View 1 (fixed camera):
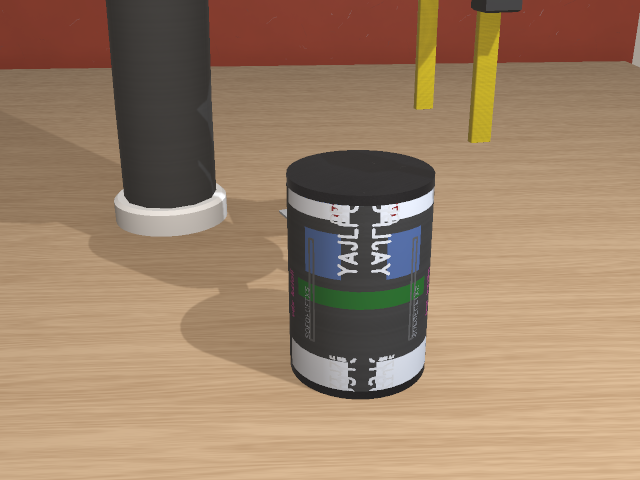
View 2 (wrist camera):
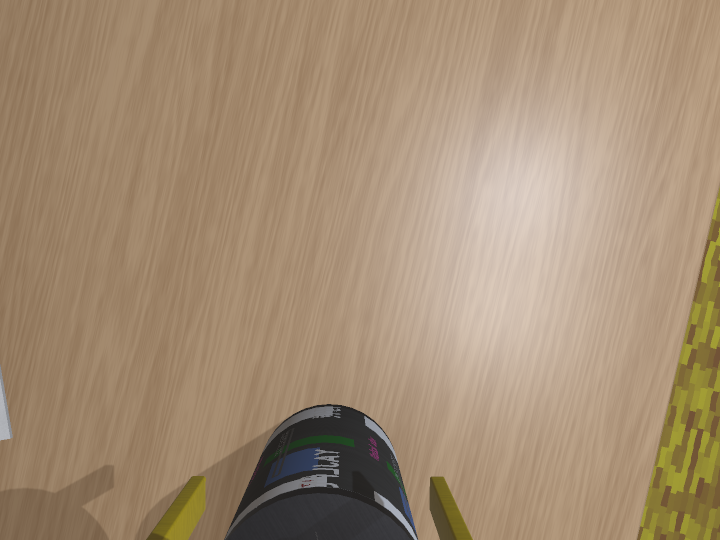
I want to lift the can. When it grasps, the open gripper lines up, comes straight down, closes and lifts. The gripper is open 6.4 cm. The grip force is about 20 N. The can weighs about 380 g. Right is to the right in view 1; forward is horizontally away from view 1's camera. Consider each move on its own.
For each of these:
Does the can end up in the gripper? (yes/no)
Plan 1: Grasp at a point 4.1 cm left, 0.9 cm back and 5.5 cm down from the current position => no
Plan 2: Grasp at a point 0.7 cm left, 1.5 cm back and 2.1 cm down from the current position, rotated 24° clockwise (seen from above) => no
